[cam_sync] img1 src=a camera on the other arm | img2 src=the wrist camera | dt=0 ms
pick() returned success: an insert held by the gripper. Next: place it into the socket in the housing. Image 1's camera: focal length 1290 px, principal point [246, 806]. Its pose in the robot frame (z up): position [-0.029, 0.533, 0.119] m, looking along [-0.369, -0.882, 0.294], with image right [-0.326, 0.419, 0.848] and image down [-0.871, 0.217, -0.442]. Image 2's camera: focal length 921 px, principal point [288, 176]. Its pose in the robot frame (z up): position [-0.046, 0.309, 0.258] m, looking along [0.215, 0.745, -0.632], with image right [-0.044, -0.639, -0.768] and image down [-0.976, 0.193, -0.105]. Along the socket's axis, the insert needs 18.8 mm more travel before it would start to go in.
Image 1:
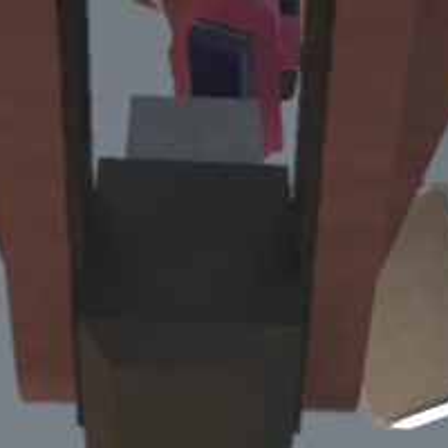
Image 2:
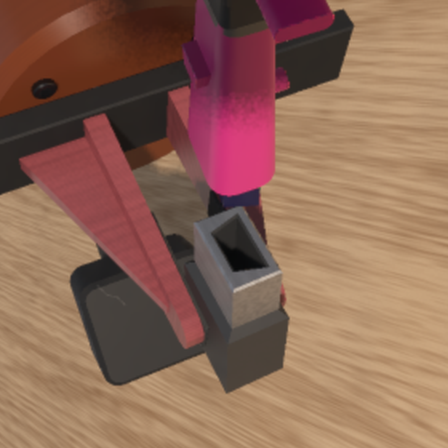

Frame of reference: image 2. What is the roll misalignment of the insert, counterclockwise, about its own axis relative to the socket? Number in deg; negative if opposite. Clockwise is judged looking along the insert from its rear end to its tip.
-5
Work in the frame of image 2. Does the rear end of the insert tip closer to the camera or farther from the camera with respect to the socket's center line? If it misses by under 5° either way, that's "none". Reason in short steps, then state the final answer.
Tip at [230, 182]
30 mm back along its center line: [233, 80]
If it were straight, that would be at [233, 39]
The difference has a component of 37.0 px closer to the camera
At about 5.65 px/mm, that's 37.0 / 5.65 = 6.5 mm
Its rear end leans asin(6.5 / 30) = 13° that way, so its tip points farther from the camera
Final answer: Closer
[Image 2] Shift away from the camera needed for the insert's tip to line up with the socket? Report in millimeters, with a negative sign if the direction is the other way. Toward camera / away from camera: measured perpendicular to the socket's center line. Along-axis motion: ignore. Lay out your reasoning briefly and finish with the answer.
Image 2: tip at [230, 182], socket at [237, 245]
Image 1: tip at [216, 107], socket at [193, 203]
Let g be the gap along the axis, d the offset away from image 2's camera, and s the offset to the right in image 2
s ≈ -1.5 mm
In image 2 it looks 9.6 mm out along the axis: 0.56 g + 0.83 d + 0.01 s = 9.6
In image 1 it looks 1.9 mm across the axis (right is positive): -0.46 d - 0.89 s = 1.9
Solving: g = 19.0 mm, d = -1.2 mm
Final answer: 1.2
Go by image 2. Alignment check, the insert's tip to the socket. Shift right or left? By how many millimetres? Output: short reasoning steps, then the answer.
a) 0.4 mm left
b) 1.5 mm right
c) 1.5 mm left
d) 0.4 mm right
Tip at [230, 182], socket at [237, 245]
Gap along the axis ≈ 18.8 mm
Pushed straight in, it lands at [228, 250]
Its miss has a component of 9.0 px left
Scale that way ≈ 5.91 px/mm
Offset = 9.0 / 5.91 = 1.5 mm
Final answer: b
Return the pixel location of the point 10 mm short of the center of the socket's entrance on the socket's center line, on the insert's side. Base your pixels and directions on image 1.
[194, 147]
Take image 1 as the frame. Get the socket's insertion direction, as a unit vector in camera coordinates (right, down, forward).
[0.02, 0.76, -0.65]
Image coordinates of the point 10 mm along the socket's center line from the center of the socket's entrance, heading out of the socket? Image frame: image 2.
[238, 211]
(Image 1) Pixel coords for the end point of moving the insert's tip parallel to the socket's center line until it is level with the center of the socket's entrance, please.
[217, 207]
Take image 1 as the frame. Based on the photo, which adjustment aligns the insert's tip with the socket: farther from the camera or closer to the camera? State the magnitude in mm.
0.3 mm closer
